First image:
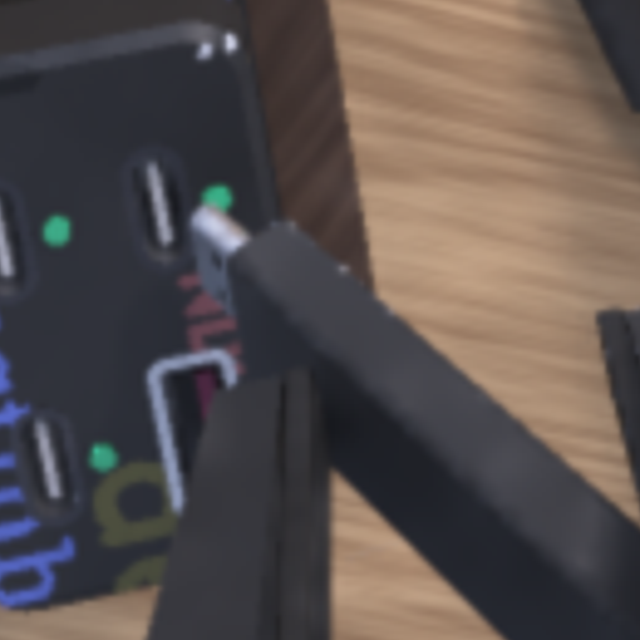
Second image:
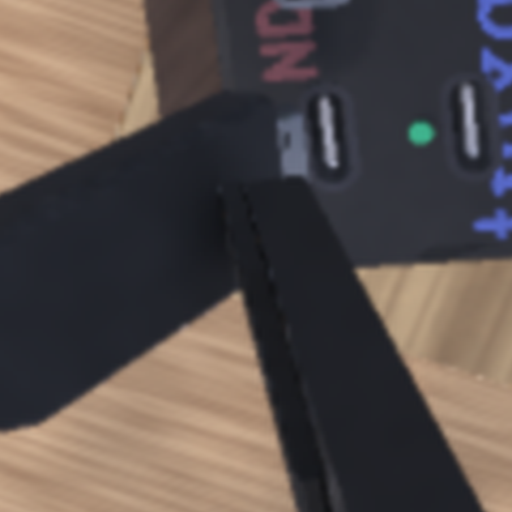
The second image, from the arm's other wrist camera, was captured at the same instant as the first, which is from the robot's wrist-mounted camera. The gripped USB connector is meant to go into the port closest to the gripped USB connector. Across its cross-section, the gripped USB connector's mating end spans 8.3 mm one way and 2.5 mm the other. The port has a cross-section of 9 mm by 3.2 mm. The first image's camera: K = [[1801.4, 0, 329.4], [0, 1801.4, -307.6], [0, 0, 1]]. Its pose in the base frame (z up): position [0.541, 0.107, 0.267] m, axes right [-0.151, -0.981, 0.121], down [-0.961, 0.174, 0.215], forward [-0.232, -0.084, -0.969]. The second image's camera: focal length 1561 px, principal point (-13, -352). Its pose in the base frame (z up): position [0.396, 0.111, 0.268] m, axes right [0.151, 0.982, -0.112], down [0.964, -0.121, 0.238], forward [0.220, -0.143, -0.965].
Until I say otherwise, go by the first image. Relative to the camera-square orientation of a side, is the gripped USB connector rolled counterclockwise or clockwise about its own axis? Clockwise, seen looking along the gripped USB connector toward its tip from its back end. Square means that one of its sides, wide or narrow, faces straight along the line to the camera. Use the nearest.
clockwise
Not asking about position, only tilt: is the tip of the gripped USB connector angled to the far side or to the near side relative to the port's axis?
near side
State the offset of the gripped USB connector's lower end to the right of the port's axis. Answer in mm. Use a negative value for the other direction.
3
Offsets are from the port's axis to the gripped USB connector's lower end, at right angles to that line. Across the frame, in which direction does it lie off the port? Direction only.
right
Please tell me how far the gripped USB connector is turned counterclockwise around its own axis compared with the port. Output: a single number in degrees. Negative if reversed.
3
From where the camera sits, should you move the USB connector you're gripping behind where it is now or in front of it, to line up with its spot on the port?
In front
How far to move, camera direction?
1 mm toward the camera.
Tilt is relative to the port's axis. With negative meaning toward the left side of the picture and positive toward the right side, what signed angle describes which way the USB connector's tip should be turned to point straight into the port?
+32°
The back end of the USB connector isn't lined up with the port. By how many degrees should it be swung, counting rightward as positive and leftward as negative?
-32°
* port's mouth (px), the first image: (159, 209)
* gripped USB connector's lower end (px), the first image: (207, 245)
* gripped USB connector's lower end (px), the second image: (294, 150)
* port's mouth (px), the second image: (329, 137)
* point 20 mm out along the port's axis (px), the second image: (355, 279)
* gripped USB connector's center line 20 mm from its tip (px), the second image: (170, 220)
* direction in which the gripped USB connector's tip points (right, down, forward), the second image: [0.62, -0.01, 0.78]
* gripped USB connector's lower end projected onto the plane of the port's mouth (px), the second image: (290, 125)
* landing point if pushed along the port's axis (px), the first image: (204, 218)
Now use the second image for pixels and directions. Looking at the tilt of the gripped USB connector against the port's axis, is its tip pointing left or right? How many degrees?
30° right
